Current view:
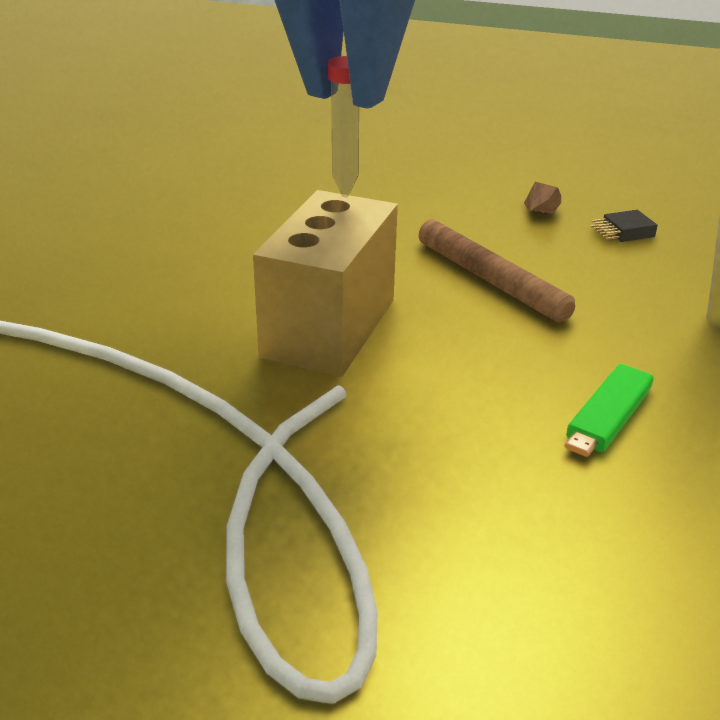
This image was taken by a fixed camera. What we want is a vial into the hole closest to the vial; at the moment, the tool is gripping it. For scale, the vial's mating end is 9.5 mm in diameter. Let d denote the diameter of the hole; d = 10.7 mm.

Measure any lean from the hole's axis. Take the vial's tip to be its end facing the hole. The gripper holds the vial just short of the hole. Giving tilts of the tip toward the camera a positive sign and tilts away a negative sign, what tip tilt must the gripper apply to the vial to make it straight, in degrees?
+3°
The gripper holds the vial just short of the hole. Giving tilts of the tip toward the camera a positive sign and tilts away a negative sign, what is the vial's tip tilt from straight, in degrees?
-3°
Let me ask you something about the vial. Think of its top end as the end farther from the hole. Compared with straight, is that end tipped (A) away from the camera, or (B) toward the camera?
B
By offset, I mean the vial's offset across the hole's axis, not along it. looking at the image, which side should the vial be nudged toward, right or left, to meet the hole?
left
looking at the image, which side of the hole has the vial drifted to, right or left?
right
